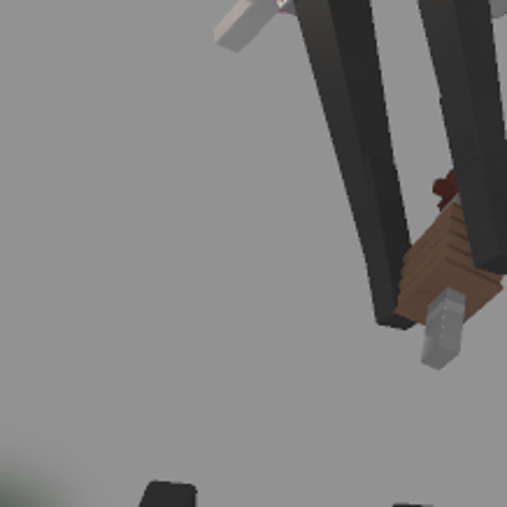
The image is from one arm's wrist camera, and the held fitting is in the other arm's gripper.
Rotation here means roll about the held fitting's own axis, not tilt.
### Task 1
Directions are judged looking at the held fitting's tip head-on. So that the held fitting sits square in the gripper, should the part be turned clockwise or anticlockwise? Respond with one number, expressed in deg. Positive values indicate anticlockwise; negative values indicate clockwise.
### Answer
-14

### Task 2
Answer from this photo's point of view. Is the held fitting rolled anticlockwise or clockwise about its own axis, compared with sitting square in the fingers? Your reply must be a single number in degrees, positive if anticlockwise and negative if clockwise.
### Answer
14

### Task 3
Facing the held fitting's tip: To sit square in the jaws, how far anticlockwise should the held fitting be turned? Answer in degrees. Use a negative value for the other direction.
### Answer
-14

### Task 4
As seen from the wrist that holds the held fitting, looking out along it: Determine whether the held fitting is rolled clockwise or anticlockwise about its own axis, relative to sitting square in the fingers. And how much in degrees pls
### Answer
Clockwise, 14°
